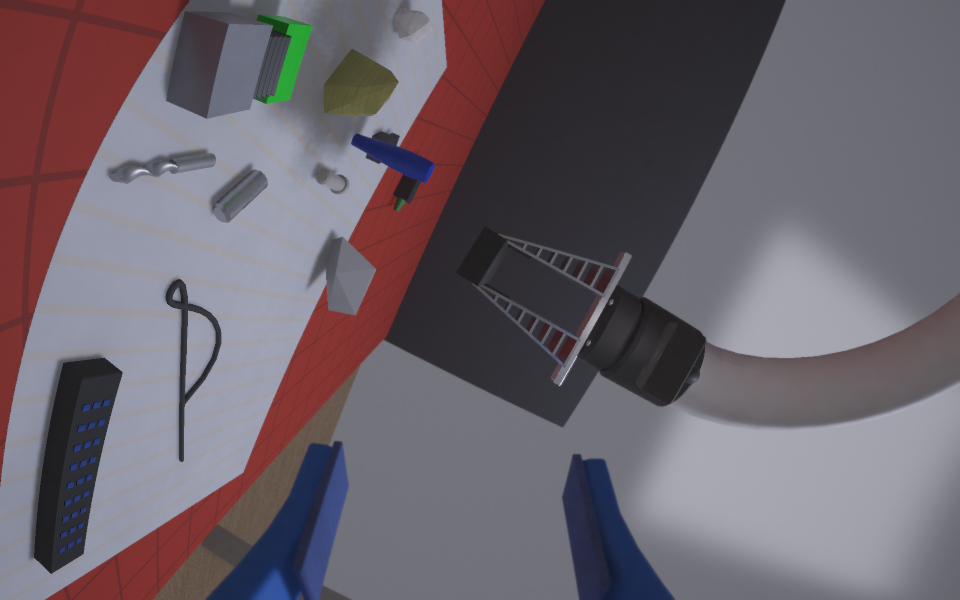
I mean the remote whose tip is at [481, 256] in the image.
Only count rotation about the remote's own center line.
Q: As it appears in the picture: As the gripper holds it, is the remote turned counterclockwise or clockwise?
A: clockwise
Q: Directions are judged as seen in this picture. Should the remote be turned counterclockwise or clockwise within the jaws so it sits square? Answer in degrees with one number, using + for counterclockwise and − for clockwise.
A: 3
